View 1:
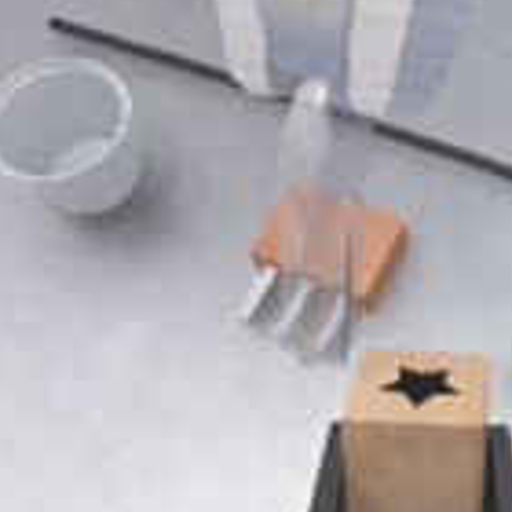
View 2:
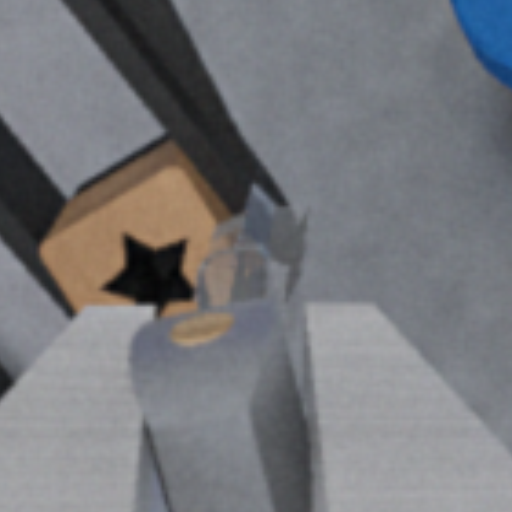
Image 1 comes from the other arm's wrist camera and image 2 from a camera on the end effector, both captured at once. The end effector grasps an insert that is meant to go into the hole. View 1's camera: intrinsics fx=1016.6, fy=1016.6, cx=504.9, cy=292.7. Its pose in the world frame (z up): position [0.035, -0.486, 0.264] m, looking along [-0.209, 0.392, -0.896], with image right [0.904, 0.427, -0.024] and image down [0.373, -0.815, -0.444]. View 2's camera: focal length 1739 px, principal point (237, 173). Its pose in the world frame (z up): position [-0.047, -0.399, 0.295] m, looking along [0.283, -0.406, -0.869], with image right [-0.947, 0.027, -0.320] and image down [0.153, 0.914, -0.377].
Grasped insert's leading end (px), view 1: (318, 353)

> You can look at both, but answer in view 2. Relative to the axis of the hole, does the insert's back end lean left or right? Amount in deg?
0.8° left
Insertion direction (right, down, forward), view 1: [-0.05, 0.90, 0.43]
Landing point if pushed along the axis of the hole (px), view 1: (318, 374)

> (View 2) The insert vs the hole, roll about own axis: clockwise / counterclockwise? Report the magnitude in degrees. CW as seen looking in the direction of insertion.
18.1° clockwise

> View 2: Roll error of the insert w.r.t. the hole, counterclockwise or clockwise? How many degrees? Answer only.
18.1° clockwise
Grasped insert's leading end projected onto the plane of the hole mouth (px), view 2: (266, 222)

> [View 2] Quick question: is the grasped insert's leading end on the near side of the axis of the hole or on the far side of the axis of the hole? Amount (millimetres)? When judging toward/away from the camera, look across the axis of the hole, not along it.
7 mm to the near side

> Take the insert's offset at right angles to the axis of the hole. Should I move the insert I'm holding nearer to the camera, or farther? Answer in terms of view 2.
I should move it farther.

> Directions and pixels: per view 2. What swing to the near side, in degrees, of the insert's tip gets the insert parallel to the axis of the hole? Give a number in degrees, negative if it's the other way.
-4.6

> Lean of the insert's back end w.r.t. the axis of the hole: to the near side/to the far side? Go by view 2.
Far side

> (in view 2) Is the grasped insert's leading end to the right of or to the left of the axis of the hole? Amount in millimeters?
9 mm right

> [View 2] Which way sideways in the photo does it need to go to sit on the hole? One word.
left
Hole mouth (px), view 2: (152, 278)
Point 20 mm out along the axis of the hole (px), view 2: (128, 347)
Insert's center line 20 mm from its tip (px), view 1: (327, 180)
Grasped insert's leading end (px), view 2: (265, 229)
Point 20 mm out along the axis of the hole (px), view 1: (423, 216)
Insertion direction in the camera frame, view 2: [0.05, -0.21, 0.98]
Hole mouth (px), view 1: (420, 384)
